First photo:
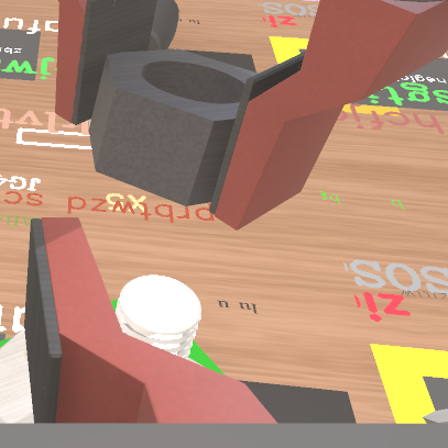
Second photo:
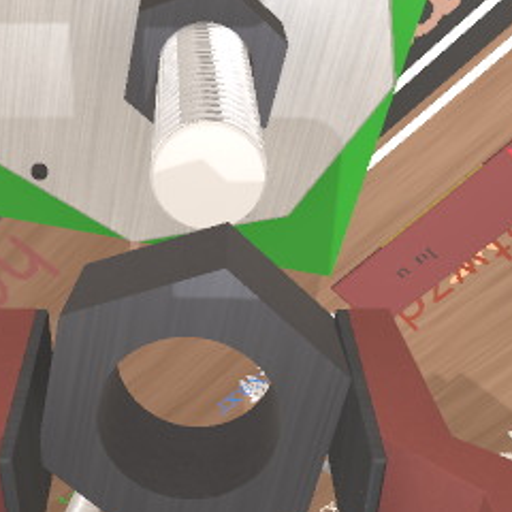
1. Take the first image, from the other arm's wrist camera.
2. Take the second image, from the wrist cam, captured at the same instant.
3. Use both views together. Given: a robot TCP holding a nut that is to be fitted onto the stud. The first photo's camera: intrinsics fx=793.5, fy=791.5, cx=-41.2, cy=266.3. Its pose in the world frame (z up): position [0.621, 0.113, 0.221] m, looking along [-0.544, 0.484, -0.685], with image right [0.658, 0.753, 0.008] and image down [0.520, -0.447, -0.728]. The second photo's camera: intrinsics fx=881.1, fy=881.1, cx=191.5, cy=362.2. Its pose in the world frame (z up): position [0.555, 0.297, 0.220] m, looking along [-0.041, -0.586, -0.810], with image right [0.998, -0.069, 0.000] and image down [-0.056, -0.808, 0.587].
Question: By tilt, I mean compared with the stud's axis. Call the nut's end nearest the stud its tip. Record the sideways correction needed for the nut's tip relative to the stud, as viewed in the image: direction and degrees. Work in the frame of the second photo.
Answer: Left, 3°
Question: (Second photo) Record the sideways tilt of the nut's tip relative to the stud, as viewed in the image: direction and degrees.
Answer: Right, 3°
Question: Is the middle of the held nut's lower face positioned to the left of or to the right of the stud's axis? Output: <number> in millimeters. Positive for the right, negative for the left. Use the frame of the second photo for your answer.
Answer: -2.4
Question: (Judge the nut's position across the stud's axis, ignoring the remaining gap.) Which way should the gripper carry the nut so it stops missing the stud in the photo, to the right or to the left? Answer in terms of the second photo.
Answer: It should carry it to the right.
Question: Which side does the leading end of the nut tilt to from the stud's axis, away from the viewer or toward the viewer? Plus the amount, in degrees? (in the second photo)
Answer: 10 deg away
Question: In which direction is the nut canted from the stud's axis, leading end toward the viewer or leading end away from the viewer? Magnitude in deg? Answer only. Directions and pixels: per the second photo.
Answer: 10 deg away
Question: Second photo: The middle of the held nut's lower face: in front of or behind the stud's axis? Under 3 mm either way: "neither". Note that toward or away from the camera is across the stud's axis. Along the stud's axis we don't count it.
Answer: behind
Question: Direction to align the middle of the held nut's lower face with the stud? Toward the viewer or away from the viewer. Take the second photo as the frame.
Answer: toward
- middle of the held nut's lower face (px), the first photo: [170, 161]
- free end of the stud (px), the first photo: [160, 301]
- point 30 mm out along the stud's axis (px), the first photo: [186, 202]
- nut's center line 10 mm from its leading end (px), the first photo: [184, 115]
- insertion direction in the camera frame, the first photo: [-0.01, 0.73, 0.69]
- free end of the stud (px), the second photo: [208, 179]
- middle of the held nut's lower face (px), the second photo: [196, 357]
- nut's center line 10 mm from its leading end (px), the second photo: [191, 392]
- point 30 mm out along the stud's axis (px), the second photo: [212, 271]
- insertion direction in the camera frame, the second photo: [0.00, -0.59, 0.81]
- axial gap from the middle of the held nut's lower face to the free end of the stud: 41.9 mm
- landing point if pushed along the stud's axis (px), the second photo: [195, 211]
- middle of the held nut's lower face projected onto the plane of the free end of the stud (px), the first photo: [136, 306]
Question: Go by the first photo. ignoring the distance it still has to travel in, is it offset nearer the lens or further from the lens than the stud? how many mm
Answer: nearer the lens, 3.6 mm
